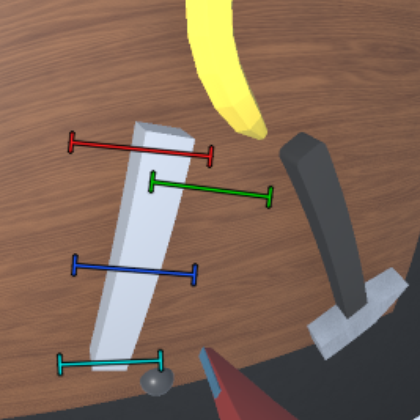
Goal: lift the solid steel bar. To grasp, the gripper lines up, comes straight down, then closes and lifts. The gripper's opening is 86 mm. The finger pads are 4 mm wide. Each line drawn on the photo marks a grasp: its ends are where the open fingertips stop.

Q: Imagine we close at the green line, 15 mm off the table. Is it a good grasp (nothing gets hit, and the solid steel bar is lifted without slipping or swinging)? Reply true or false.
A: false
